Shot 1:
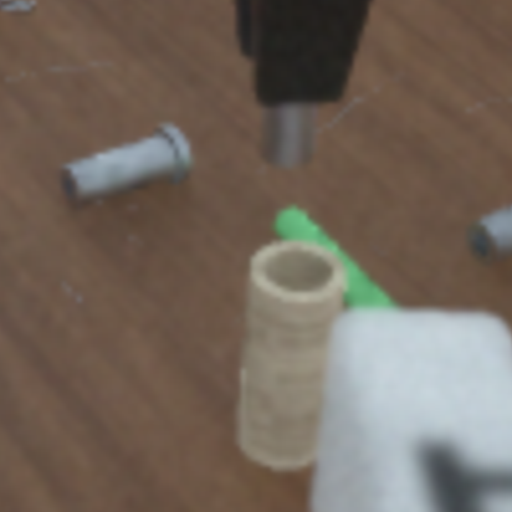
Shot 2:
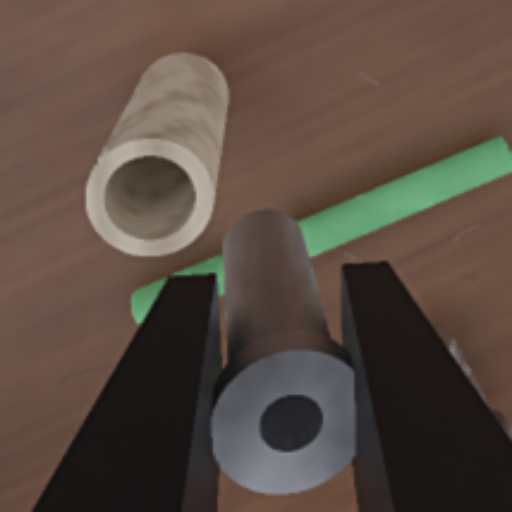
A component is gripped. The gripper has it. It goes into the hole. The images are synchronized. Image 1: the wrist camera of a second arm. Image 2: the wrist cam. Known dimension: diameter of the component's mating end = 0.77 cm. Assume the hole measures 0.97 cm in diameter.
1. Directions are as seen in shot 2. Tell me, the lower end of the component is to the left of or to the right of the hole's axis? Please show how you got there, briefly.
Tip at (264,248), hole at (150,198)
Gap along the axis ≈ 11.5 mm
Pushed straight in, it lands at (264,190)
Its miss has a component of 111.3 px right
Scale that way ≈ 9.34 px/mm
Offset = 111.3 / 9.34 = 11.9 mm
=> Right
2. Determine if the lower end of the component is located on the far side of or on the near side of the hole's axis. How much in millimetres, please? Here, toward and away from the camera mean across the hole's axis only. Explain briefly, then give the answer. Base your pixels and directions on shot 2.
Shot 2: tip at (264,248), hole at (150,198)
Shot 1: tip at (286,153), hole at (298,270)
Let g be the gap along the axis, d the offset away from shot 2's camera, and s the offset to the right in shot 2
s ≈ 11.9 mm
In shot 2 it looks 1.7 mm out along the axis: 0.47 g + 0.87 d - 0.13 s = 1.7
In shot 1 it looks 16.3 mm out along the axis: 0.79 g + 0.04 d + 0.62 s = 16.3
Solving: g = 11.4 mm, d = -2.4 mm
=> Near side, 2.4 mm
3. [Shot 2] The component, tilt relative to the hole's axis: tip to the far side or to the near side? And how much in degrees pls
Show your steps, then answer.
Tip at (264,248)
20 mm back along its center line: (289,408)
If it were straight, that would be at (263,412)
The difference has a component of 5.9 px to the near side
At about 13.54 px/mm, that's 5.9 / 13.54 = 0.4 mm
Its tail end leans asin(0.4 / 20) = 1° that way, so its tip points to the far side
=> Far side, 1°
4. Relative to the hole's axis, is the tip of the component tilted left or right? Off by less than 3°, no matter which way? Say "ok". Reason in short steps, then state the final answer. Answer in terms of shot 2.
Tip at (264,248)
20 mm back along its center line: (289,408)
If it were straight, that would be at (263,412)
The difference has a component of 24.5 px right
At about 14.95 px/mm, that's 24.5 / 14.95 = 1.6 mm
Its tail end leans asin(1.6 / 20) = 5° that way, so its tip points left
=> Left
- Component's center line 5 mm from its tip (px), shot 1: (288,123)
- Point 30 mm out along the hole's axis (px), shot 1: (315,92)
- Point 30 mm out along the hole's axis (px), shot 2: (80,412)
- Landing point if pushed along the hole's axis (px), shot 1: (280,218)
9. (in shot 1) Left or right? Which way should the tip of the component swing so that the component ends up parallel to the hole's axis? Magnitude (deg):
Left, 2°
